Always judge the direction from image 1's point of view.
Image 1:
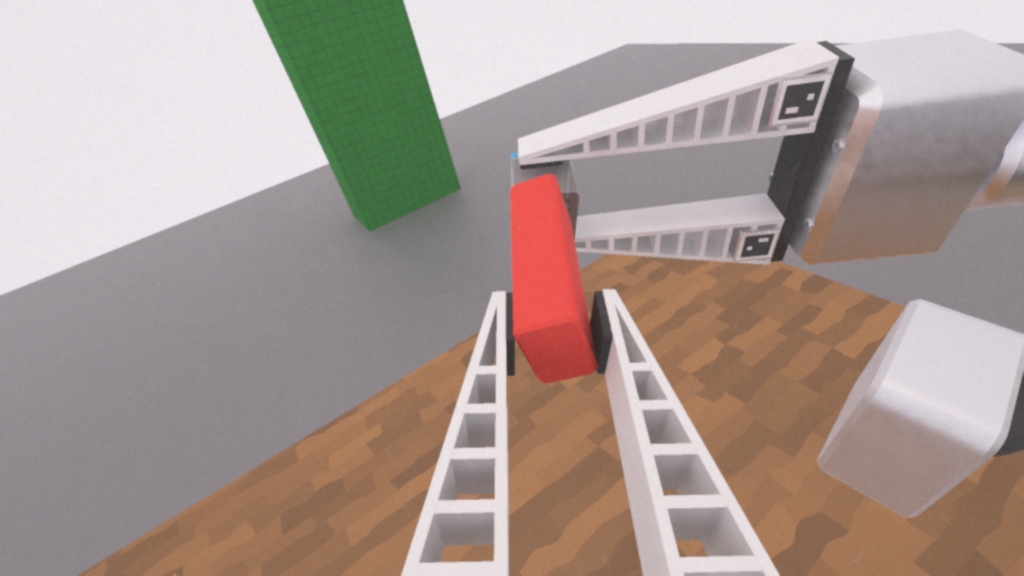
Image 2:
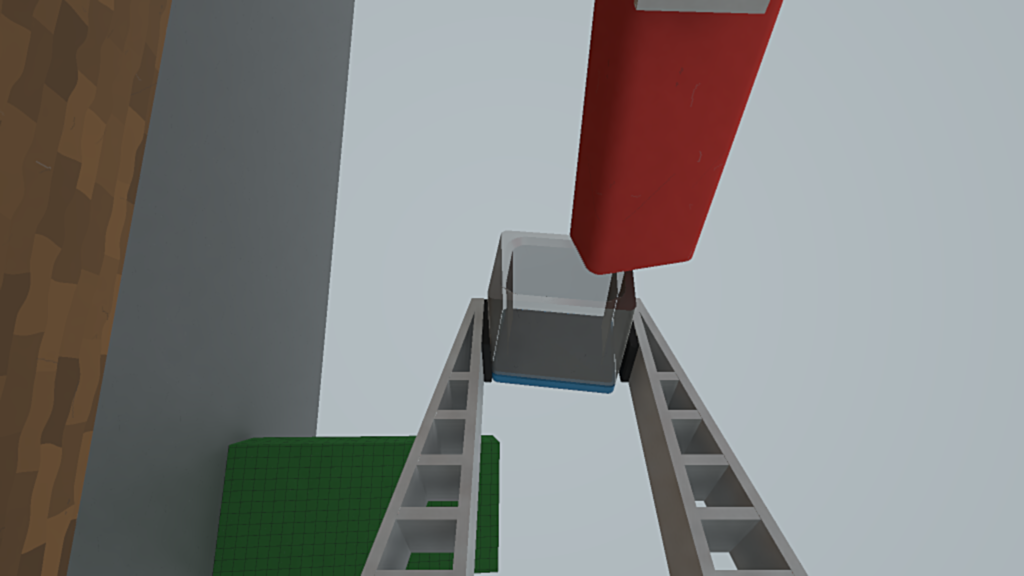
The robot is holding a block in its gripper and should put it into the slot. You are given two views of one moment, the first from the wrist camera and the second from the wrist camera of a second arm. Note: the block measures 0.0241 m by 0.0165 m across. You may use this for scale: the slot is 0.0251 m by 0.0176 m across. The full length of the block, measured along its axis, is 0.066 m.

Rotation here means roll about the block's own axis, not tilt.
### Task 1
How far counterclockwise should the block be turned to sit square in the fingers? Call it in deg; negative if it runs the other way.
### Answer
-20
